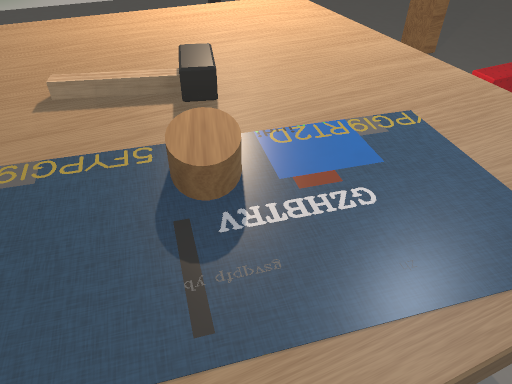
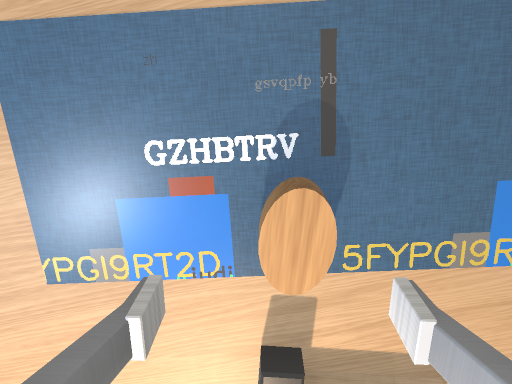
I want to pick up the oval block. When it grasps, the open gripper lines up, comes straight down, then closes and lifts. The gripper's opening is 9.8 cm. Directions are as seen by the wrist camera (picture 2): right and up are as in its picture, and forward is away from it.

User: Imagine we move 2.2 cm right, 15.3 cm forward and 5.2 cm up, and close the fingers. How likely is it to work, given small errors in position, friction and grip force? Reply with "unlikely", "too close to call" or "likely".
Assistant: unlikely
